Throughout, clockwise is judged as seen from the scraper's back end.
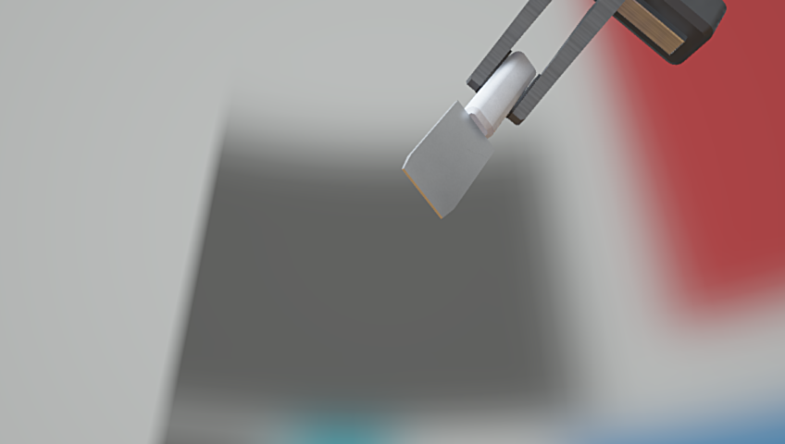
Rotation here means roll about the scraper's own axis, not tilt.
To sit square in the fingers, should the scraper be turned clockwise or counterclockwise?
Clockwise
